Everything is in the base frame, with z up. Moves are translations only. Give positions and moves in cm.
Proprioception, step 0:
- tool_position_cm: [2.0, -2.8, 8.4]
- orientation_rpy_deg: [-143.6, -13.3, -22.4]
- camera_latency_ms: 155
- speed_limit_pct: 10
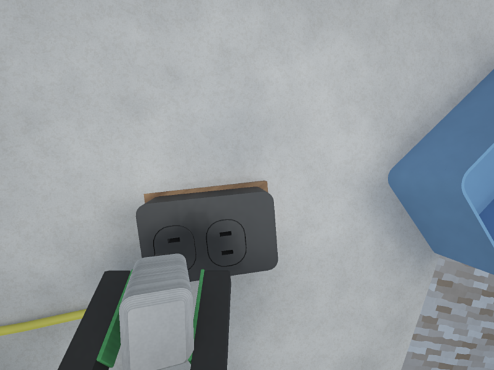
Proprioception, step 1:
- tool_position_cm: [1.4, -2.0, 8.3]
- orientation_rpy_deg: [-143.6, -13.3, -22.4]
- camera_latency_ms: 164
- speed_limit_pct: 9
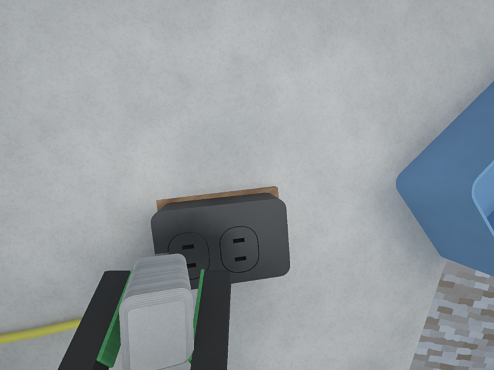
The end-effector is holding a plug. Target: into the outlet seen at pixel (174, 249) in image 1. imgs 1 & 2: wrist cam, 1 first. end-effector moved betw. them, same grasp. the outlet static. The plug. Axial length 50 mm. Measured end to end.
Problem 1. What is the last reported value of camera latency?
164 ms
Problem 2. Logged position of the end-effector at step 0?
[2.0, -2.8, 8.4]
